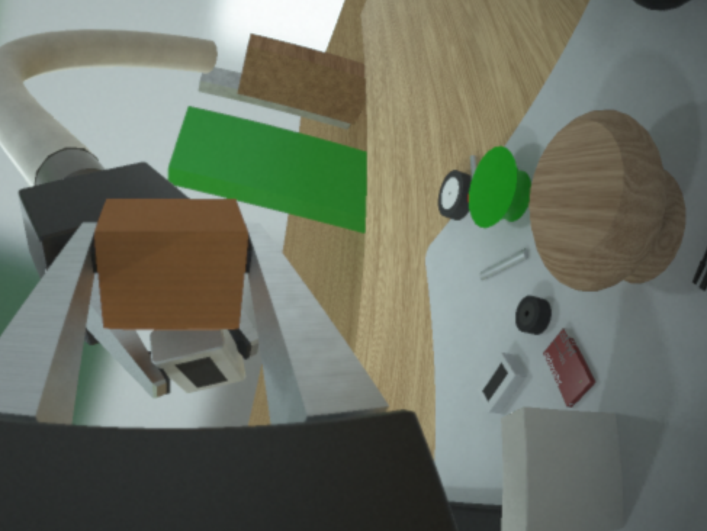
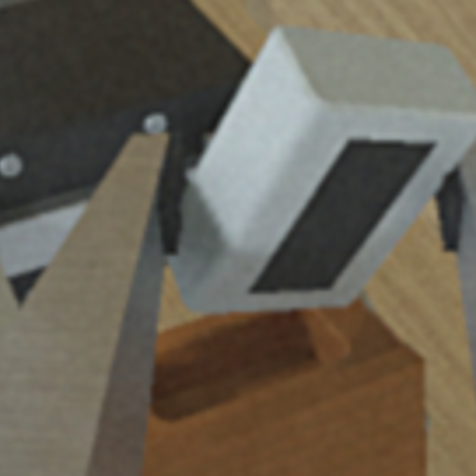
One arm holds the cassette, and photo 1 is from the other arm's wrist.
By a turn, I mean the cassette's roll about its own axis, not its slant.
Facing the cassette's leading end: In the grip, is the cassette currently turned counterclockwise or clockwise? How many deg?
Clockwise, 24°
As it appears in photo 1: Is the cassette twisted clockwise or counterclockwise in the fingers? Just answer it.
Clockwise
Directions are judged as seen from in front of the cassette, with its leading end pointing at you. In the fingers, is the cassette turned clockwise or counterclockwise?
Clockwise
